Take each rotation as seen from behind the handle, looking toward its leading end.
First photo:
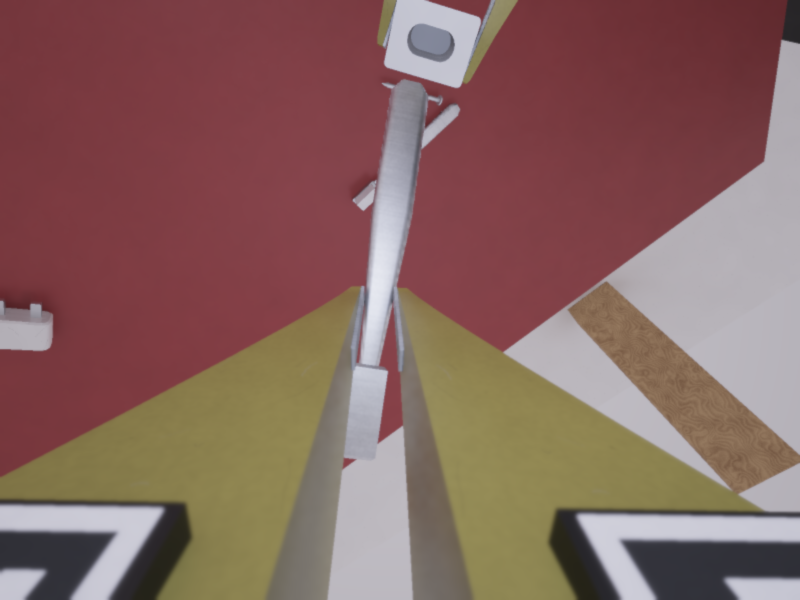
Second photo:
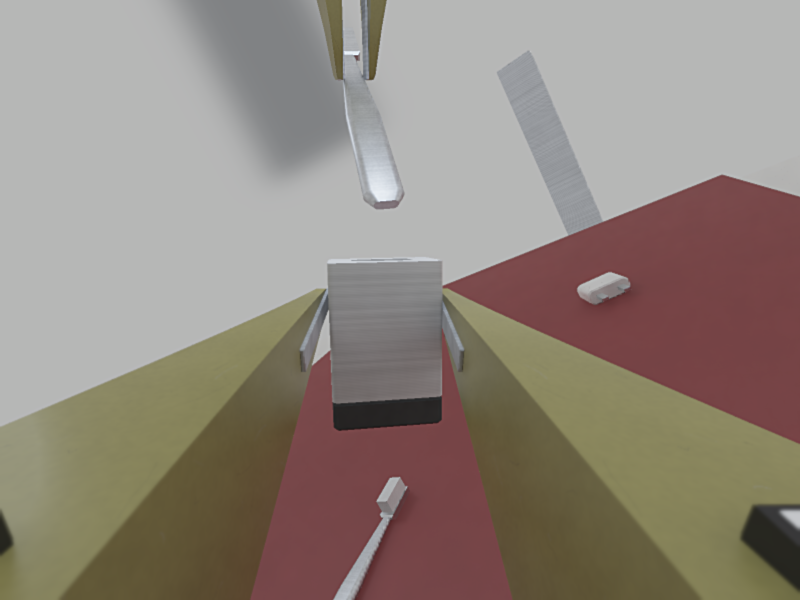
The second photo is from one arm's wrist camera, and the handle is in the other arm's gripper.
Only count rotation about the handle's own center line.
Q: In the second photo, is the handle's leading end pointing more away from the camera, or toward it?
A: Toward
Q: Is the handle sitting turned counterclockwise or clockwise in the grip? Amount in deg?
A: Clockwise, 6°
